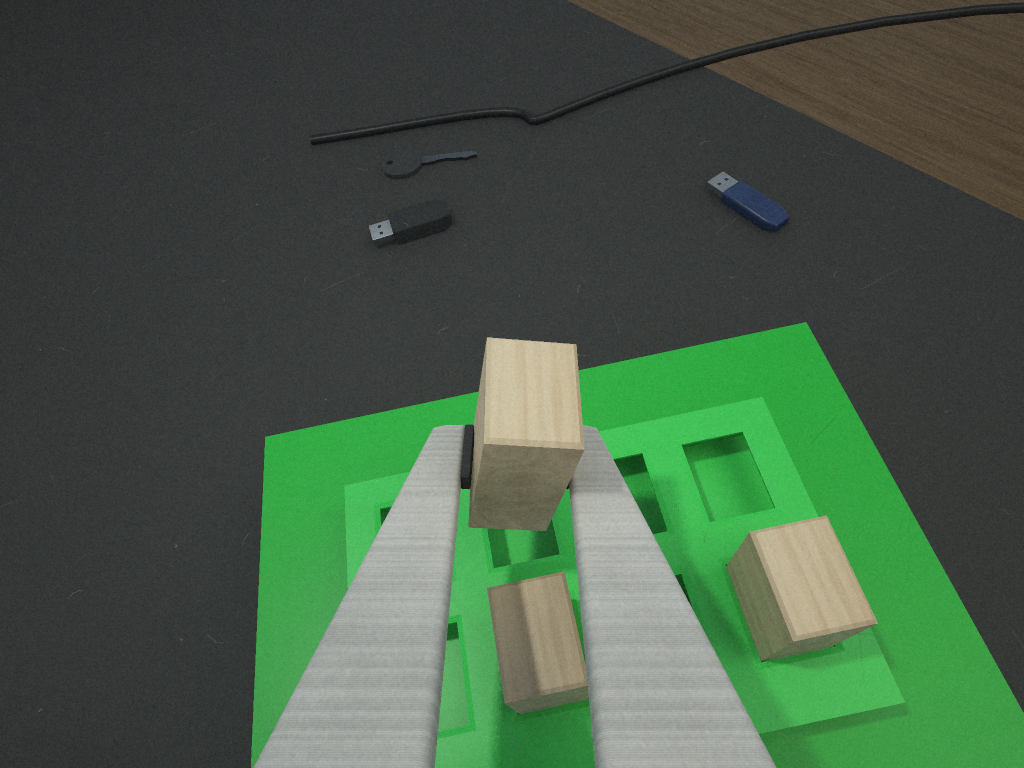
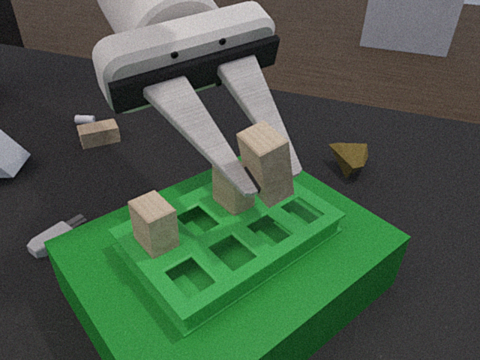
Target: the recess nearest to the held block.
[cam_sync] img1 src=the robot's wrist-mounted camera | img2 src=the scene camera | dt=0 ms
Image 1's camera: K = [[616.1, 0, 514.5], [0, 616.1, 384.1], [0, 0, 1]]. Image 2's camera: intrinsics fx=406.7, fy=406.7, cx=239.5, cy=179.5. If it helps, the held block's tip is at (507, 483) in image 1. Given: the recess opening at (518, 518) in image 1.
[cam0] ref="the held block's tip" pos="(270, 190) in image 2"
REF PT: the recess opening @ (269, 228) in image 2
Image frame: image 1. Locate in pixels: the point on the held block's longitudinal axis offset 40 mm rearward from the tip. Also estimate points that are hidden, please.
(531, 395)
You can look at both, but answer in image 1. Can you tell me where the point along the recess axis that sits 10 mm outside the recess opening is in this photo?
(514, 506)
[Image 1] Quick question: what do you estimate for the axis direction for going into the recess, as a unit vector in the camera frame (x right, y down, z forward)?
[0.11, 0.52, 0.85]
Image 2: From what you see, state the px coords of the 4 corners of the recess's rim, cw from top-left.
(245, 224), (267, 213), (293, 232), (271, 246)
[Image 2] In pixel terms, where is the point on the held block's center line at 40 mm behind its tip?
(262, 140)
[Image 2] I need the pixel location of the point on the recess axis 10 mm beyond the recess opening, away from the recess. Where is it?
(270, 217)
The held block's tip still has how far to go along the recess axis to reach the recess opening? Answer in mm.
30.6 mm
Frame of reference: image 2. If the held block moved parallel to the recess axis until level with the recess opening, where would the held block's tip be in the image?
(267, 227)
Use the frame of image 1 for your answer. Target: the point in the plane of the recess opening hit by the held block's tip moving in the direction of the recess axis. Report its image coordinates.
(519, 524)
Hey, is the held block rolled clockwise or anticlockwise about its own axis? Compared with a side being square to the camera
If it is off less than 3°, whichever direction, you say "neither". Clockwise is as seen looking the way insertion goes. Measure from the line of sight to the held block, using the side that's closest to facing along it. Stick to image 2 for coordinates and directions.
anticlockwise
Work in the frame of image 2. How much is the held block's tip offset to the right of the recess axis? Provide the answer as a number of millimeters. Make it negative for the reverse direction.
-1.3
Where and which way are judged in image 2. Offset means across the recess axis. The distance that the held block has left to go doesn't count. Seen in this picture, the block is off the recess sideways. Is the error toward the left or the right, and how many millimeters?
Toward the left, 1.3 mm
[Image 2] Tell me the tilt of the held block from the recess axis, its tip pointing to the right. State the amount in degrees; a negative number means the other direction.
9.5
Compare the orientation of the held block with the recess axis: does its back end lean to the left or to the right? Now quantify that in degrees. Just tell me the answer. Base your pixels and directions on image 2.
left, 9.5°
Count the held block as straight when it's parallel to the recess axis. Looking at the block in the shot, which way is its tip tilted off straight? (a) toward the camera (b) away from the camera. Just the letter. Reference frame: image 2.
b
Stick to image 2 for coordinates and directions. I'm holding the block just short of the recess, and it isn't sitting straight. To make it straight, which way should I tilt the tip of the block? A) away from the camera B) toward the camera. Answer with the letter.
B
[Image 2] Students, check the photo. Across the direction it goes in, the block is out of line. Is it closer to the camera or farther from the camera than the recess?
Farther
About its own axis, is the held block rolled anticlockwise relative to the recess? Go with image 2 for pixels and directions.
no
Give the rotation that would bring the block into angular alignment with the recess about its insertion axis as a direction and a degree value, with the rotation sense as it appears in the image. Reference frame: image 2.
anticlockwise 10.1 deg
